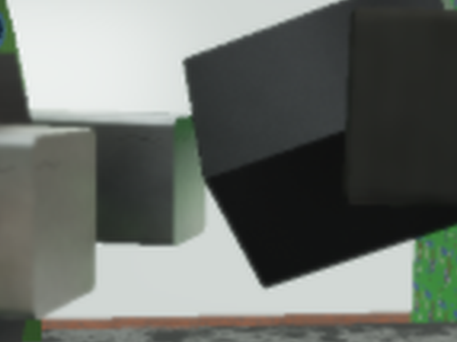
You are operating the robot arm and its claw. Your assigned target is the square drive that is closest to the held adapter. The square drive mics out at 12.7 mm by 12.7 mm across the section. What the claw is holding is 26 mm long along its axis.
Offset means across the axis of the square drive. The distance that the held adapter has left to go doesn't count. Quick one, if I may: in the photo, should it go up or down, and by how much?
Down, 0.8 mm
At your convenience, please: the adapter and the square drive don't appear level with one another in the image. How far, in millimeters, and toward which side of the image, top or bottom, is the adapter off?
Toward the top, 0.8 mm
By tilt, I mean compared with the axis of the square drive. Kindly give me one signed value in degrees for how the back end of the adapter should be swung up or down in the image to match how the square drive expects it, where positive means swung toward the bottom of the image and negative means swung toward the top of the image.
+20.8°
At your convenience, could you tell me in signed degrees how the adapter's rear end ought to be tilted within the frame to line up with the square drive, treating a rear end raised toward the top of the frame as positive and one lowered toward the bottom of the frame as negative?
-20.8°
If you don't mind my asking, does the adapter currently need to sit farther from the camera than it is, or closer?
closer
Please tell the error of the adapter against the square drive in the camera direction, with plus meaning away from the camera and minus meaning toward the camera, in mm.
+2.1 mm
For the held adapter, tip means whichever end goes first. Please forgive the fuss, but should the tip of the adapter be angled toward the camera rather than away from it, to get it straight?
Yes
